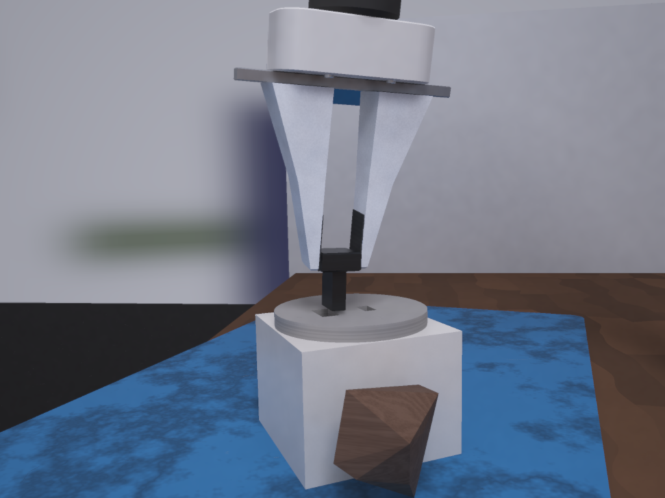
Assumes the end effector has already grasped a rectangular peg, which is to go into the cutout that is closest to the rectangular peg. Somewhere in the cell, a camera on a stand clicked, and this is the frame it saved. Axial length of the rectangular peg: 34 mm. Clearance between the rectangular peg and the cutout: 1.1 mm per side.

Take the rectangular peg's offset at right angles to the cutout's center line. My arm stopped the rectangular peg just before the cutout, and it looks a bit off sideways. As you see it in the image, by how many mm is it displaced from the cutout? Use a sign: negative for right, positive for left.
-5 mm
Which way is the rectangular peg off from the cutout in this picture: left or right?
right
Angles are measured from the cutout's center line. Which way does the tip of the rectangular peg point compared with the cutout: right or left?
Left
